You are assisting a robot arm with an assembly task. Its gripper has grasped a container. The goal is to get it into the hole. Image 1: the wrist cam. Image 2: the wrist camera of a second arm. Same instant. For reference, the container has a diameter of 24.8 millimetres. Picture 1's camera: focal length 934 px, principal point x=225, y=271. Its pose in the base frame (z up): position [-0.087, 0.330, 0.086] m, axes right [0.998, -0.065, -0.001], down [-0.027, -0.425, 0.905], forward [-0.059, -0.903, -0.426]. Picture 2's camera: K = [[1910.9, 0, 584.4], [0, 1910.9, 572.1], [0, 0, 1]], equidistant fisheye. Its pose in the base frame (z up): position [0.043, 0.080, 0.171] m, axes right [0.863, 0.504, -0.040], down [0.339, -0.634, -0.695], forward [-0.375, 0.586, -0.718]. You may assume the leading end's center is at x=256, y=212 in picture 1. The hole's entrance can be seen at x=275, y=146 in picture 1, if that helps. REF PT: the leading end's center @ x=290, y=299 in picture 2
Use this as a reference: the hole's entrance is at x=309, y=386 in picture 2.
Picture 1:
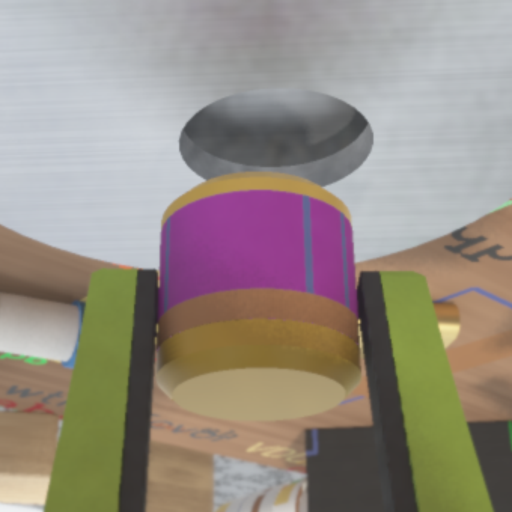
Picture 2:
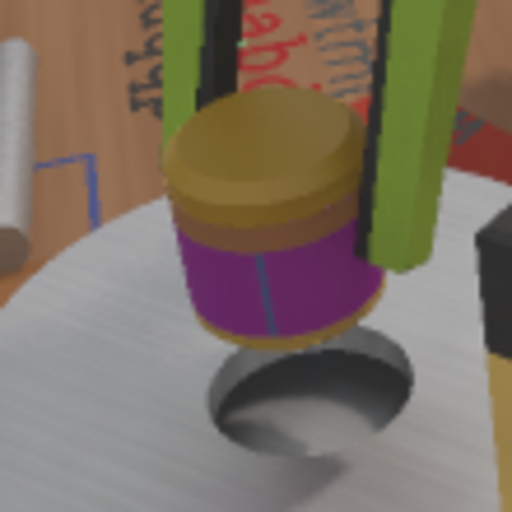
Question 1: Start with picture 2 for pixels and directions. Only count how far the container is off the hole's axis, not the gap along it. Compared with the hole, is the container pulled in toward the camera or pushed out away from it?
Pushed out
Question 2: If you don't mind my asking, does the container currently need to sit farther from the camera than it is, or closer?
closer
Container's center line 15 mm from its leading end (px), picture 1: x=257, y=318
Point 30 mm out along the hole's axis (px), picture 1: x=280, y=349
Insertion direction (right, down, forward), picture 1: [0.00, -0.90, 0.43]
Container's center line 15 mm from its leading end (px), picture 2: x=274, y=202
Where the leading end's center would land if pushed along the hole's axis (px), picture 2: x=303, y=370
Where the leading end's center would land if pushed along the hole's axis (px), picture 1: x=254, y=137
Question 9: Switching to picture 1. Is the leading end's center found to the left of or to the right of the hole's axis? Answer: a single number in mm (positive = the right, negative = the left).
-3
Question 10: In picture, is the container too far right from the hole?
No
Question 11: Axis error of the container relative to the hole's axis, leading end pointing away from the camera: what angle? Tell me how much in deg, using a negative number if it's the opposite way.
0
